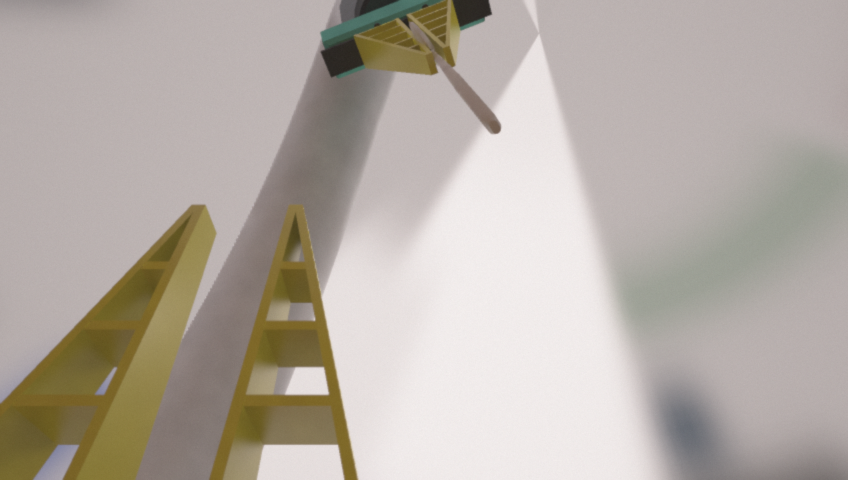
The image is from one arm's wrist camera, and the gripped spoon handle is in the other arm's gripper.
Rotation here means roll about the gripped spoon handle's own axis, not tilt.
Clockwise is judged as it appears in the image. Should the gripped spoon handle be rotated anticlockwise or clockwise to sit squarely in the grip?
clockwise

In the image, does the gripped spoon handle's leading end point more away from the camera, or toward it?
toward
